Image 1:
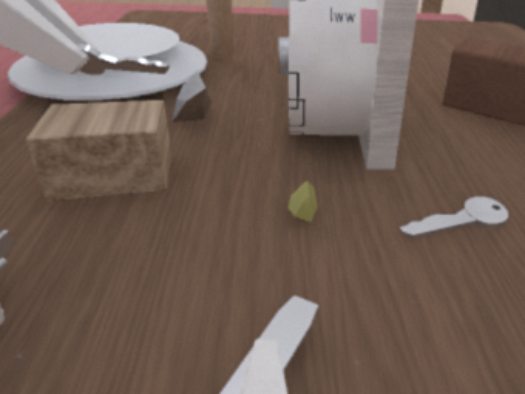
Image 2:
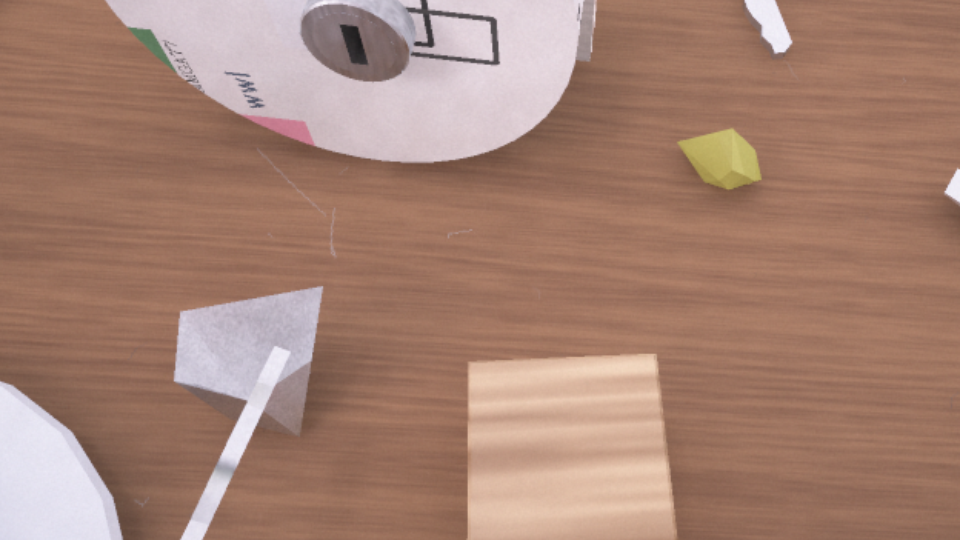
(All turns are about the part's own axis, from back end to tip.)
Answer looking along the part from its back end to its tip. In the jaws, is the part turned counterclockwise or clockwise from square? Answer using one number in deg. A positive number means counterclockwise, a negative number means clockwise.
-24.3
